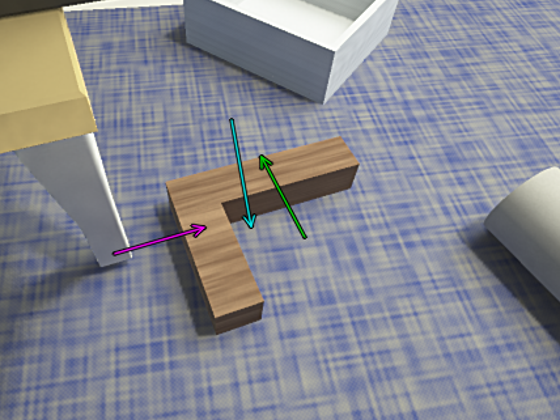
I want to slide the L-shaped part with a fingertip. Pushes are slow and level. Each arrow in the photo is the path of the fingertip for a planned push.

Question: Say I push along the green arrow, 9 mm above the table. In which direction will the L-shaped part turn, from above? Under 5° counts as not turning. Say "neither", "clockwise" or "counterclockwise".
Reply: counterclockwise
